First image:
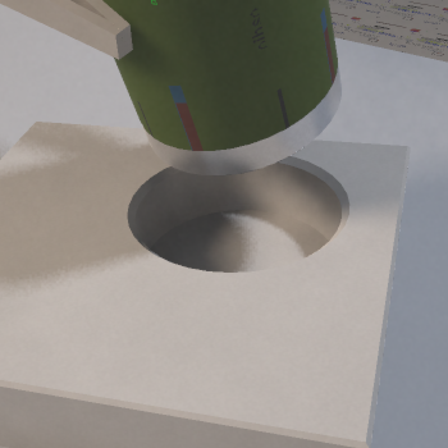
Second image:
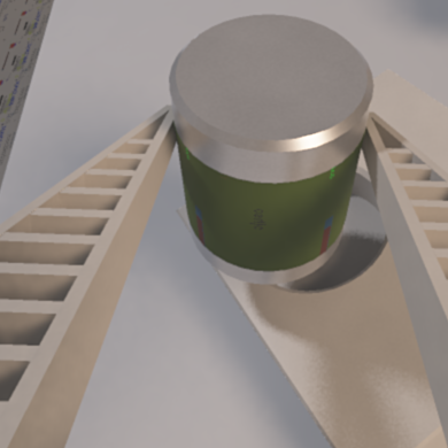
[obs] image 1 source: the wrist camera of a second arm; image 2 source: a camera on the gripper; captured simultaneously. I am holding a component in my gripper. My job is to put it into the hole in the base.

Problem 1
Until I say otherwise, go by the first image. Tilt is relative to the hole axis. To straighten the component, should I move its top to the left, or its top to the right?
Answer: Top to the right

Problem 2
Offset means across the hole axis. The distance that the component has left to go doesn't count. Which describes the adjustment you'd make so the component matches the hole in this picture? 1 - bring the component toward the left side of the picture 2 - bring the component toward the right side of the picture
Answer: 1

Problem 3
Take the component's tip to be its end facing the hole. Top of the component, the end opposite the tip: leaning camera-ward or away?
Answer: Camera-ward

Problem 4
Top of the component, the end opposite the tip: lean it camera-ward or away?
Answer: Away

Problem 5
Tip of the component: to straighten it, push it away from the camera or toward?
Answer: Toward

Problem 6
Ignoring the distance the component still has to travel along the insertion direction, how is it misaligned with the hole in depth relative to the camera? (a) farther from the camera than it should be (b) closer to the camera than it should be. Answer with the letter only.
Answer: a

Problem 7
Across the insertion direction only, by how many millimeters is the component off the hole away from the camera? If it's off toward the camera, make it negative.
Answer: +16.2 mm
